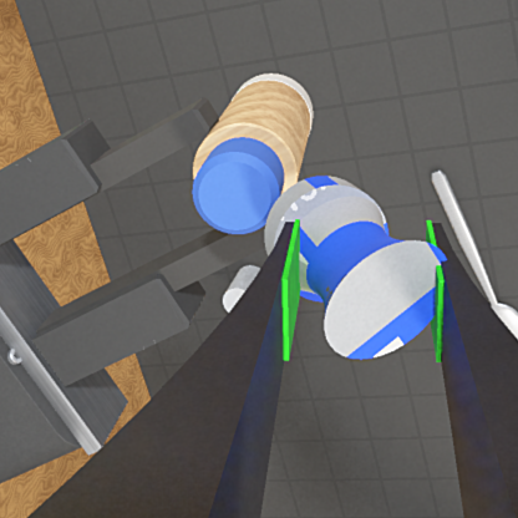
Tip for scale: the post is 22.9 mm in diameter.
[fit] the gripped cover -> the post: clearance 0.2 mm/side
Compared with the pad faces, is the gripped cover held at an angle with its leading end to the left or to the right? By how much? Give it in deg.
Left, 19 deg
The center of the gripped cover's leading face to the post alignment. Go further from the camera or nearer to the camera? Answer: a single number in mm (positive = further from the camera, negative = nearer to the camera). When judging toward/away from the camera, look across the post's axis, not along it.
-0.5
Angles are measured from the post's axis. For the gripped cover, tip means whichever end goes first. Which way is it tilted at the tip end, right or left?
left
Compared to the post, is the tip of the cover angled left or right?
Left.
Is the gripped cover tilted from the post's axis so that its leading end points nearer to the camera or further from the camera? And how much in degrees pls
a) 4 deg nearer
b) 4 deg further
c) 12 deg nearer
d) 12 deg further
d
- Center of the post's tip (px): x=234, y=196
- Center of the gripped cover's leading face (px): x=320, y=231
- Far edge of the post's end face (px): x=225, y=228
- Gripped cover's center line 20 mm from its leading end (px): x=344, y=255
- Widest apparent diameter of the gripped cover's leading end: 115 px
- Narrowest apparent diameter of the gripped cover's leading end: 104 px
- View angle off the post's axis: 23 deg
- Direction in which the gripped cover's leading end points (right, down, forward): [-0.31, -0.10, 0.95]
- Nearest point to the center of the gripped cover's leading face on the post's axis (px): x=231, y=204
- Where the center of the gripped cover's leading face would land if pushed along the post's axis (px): x=321, y=222
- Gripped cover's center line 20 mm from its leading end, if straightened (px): x=315, y=266
